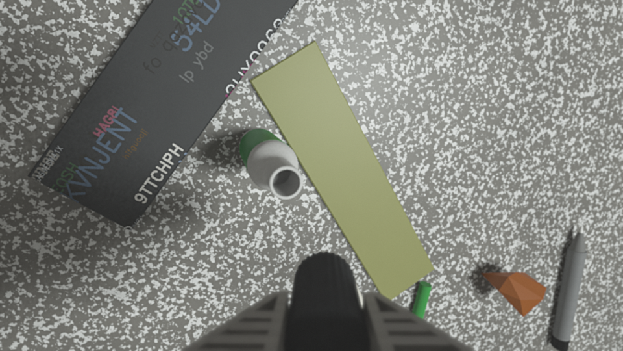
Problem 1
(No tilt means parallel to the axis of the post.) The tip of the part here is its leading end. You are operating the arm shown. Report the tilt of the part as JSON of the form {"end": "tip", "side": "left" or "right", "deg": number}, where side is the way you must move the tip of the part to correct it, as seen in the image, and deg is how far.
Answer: {"end": "tip", "side": "left", "deg": 16}
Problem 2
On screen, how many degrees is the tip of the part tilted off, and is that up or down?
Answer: 8°, down
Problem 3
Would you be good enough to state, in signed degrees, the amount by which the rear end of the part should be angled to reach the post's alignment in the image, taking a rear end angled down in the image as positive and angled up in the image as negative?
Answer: +8°
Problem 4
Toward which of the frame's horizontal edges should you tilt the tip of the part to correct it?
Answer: Toward the top edge
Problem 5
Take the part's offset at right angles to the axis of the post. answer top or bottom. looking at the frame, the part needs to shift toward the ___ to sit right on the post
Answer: top
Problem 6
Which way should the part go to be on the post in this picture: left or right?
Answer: left
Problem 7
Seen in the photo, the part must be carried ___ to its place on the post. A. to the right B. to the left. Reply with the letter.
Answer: B
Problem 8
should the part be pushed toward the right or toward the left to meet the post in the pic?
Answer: toward the left
